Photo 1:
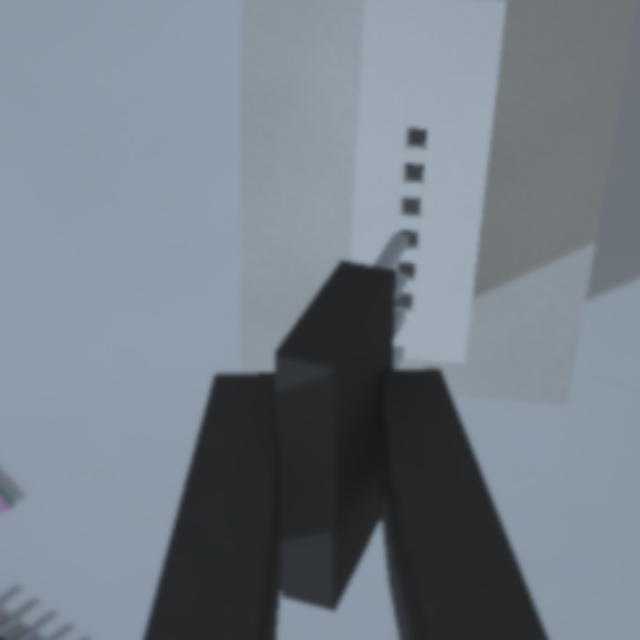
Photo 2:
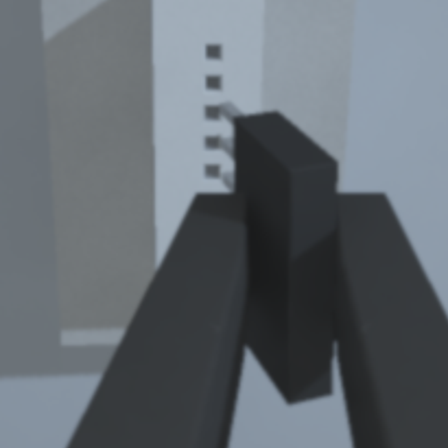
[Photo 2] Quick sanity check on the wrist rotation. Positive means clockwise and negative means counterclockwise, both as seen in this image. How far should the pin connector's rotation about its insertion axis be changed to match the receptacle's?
2°
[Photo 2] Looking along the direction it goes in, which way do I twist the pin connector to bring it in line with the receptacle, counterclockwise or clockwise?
Twist it 2° clockwise.
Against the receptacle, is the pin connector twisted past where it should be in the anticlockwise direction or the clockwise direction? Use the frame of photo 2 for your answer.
anticlockwise
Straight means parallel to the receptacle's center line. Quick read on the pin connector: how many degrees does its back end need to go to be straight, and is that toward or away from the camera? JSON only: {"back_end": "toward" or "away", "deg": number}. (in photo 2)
{"back_end": "toward", "deg": 3}
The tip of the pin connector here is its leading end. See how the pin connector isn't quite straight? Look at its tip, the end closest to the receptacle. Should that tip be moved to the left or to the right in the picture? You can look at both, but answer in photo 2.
Right
